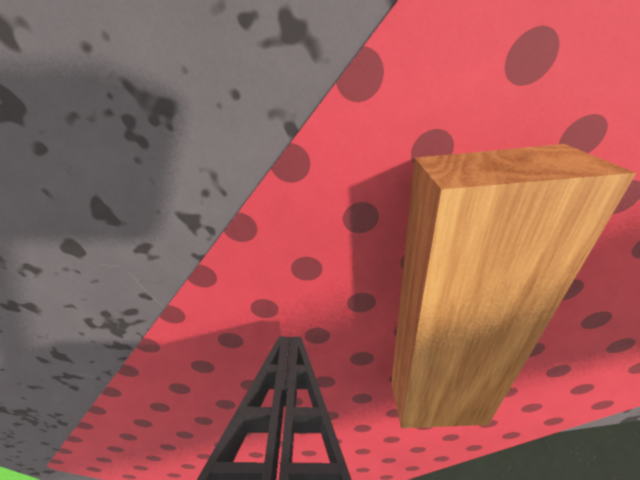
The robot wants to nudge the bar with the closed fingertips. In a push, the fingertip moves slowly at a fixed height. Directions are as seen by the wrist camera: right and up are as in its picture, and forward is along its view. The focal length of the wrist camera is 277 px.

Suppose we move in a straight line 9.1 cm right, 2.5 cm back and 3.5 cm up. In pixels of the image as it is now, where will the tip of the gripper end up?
(590, 258)

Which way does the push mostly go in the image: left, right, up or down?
right

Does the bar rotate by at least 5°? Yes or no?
Yes

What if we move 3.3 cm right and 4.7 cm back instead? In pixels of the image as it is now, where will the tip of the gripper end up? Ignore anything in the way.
(419, 429)

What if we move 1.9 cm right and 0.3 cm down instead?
(339, 354)
